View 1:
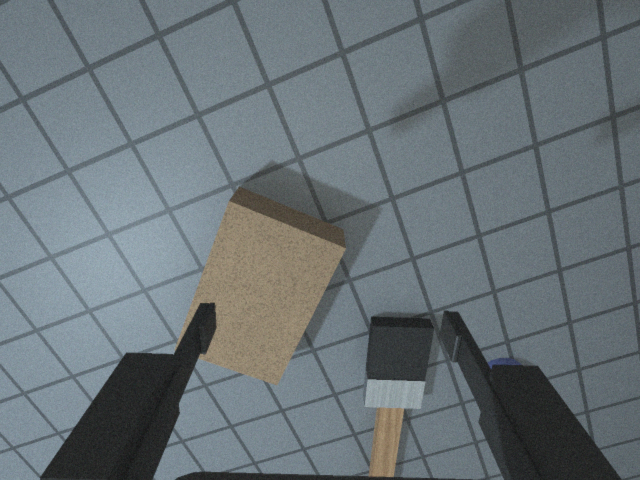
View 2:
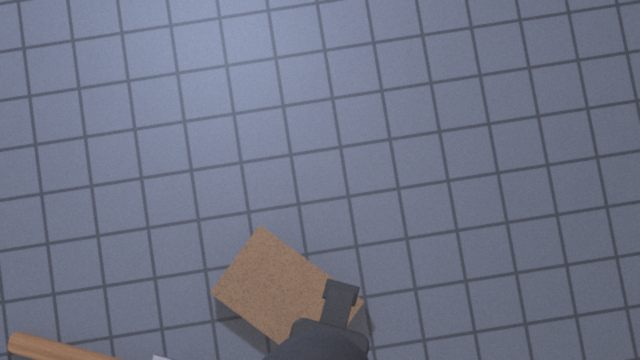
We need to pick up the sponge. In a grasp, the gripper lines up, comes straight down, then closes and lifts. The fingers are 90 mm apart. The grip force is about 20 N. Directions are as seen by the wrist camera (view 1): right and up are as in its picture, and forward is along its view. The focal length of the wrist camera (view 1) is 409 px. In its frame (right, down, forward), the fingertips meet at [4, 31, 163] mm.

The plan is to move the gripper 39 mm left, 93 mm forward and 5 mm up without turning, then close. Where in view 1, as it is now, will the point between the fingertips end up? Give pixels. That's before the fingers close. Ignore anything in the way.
[263, 281]

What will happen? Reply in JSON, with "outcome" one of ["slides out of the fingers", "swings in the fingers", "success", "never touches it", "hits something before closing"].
{"outcome": "success"}
